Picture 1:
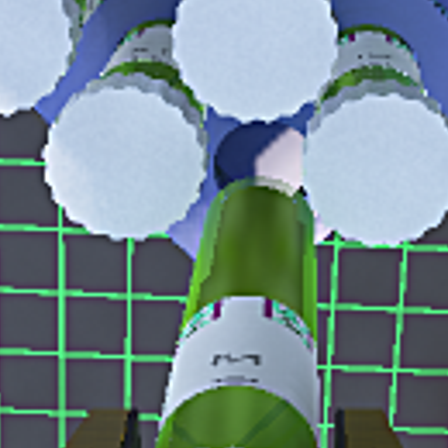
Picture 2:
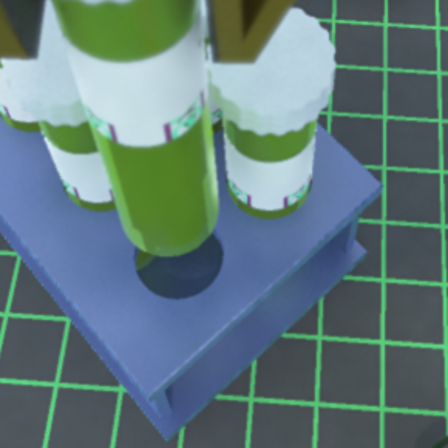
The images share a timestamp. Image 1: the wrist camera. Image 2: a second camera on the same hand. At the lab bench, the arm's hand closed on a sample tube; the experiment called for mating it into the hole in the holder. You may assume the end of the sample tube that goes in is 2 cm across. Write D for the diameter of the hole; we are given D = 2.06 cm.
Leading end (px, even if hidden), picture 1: (260, 226)
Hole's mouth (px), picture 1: (264, 168)
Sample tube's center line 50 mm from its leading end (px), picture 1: (247, 357)
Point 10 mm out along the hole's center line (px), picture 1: (262, 185)
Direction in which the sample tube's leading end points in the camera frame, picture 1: [0.00, -0.31, 0.95]
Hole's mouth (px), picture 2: (178, 254)
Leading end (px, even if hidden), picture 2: (170, 210)
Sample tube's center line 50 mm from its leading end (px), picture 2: (146, 92)
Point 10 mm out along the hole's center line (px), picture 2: (175, 239)
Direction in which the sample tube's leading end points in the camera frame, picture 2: [-0.02, 0.55, 0.83]
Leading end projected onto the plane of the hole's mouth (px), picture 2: (179, 259)
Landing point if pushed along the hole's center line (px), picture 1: (265, 173)

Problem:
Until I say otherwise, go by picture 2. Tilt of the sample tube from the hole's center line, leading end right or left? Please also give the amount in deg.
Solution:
0°

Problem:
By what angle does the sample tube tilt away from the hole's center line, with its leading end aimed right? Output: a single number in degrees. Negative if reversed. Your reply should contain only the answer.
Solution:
0

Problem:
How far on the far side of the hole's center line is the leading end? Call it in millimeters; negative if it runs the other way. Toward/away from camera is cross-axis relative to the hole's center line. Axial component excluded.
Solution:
-1.1

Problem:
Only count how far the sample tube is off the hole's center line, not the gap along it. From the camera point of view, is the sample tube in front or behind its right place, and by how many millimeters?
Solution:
In front, 1.1 mm

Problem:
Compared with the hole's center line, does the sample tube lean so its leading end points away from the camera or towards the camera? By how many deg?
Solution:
0°

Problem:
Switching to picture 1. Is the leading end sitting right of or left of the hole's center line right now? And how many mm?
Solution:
Right, 0.4 mm
